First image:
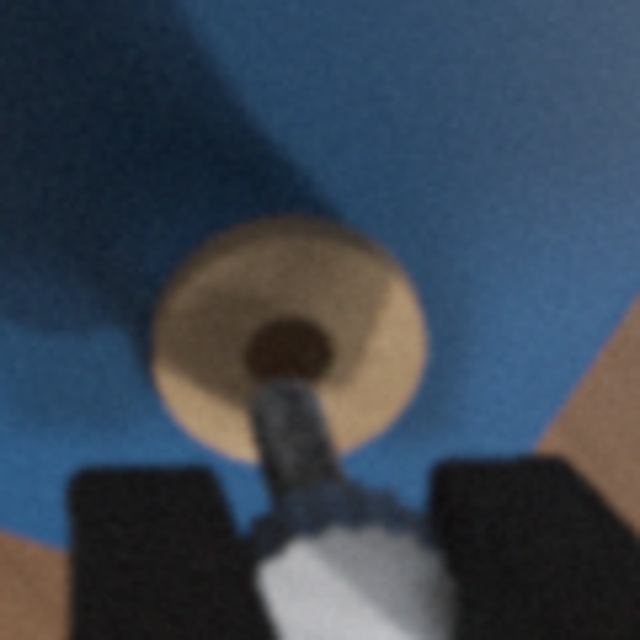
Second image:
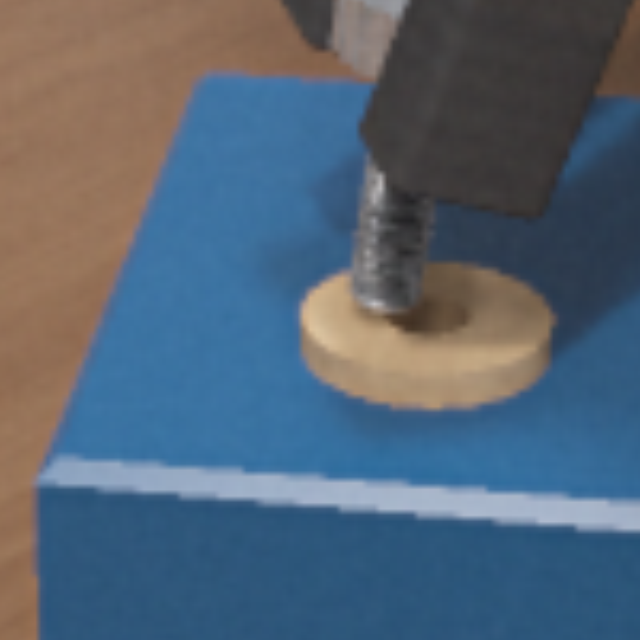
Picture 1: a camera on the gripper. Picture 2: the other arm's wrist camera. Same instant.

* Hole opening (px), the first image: [289, 355]
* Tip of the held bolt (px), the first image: [284, 411]
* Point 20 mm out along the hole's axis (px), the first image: [311, 521]
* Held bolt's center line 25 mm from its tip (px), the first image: [342, 605]
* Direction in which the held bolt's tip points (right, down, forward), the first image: [-0.10, -0.53, 0.84]
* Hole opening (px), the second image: [427, 315]
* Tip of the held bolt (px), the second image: [383, 294]
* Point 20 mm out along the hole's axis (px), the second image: [436, 85]
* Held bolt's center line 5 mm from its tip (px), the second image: [392, 239]
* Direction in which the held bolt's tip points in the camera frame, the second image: [-0.10, 0.85, 0.51]
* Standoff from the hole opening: 2 mm
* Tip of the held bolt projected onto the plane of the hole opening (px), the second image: [382, 318]
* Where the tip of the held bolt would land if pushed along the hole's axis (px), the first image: [282, 395]
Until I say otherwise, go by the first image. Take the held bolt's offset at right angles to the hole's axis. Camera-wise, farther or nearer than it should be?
Farther
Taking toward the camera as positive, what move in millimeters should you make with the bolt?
3 mm
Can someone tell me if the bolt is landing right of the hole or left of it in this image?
It's landing left of it.
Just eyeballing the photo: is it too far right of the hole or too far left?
It's too far left.
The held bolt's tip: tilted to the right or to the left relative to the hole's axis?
Left
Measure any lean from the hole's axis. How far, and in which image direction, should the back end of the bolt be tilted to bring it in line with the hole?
5° to the left
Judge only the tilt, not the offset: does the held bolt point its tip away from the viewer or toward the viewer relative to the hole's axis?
Away
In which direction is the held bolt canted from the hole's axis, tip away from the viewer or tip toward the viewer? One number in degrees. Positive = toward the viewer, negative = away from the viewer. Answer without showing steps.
-5
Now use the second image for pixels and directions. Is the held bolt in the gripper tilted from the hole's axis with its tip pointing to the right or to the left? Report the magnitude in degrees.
Left, 6°
